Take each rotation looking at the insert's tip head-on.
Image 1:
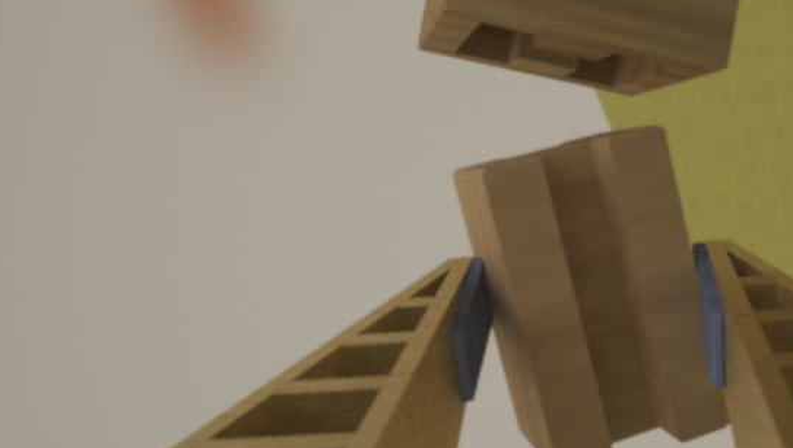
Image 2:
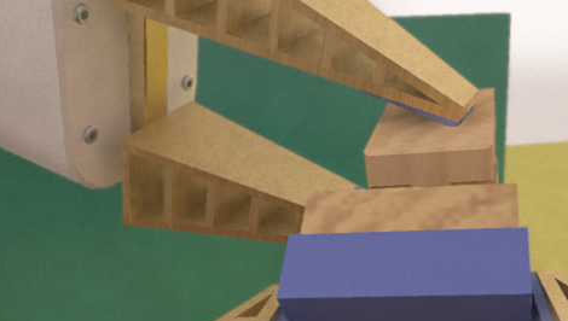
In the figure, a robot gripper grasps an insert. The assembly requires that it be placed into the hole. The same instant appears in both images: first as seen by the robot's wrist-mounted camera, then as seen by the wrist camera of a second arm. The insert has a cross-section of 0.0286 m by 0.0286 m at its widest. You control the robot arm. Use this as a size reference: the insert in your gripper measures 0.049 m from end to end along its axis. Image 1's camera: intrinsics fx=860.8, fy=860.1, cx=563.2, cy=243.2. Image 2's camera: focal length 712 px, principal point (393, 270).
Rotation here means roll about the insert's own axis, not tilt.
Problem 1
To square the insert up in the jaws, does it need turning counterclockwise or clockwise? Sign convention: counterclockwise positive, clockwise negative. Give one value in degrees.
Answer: -20
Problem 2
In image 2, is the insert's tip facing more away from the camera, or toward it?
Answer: Toward
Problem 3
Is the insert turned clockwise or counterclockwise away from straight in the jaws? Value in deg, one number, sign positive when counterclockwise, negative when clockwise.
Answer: 20
